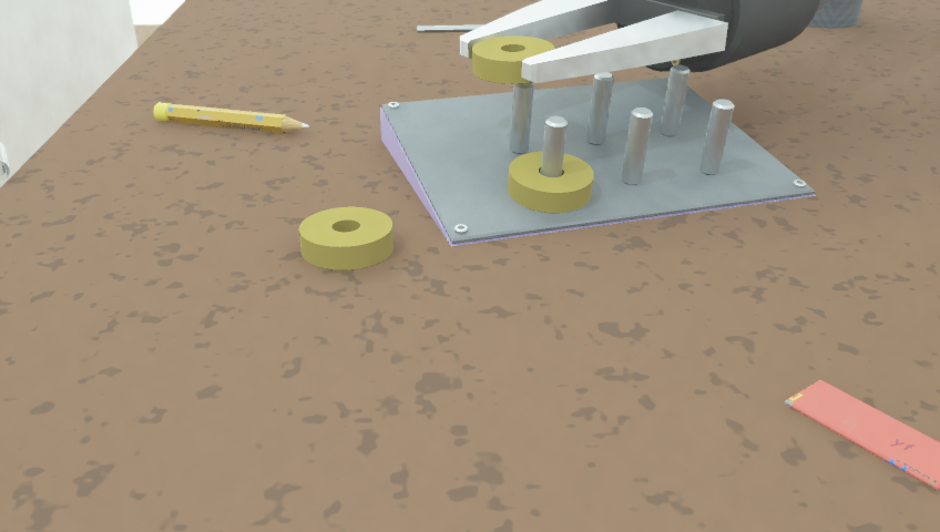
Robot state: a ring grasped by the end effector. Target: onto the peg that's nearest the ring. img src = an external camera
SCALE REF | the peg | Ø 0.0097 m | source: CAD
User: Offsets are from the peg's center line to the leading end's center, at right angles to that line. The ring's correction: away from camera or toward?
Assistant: Toward the camera.

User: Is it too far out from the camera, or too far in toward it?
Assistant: Too far out from the camera, 2.6 mm.

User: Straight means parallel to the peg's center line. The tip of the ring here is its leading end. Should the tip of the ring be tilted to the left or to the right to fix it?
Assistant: The tip should be tilted to the left.

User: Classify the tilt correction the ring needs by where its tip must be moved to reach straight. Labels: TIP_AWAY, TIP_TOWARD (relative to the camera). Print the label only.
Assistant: TIP_AWAY

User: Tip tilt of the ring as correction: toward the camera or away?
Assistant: As correction, the tip should be tilted 4° away from the camera.

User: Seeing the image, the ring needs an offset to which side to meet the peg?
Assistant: The right

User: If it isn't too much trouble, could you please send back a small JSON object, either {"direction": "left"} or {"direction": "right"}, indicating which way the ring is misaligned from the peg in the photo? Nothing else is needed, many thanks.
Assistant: {"direction": "left"}
